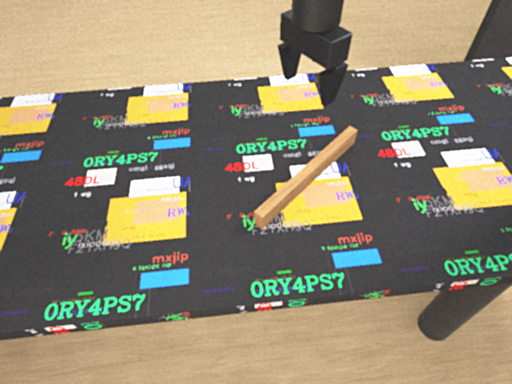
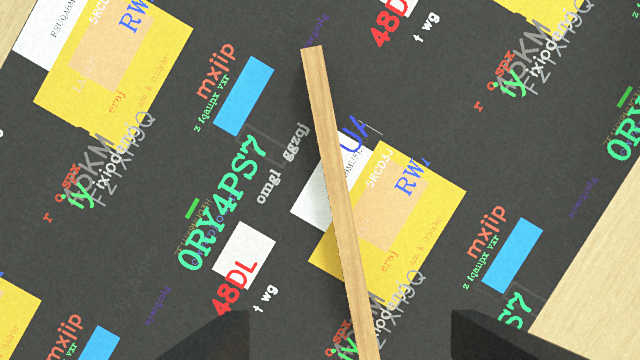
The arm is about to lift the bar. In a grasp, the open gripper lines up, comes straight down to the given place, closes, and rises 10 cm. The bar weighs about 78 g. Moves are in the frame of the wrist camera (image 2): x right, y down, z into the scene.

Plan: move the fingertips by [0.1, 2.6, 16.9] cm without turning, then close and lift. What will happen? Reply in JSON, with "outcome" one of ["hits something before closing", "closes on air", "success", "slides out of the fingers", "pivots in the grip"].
{"outcome": "success"}
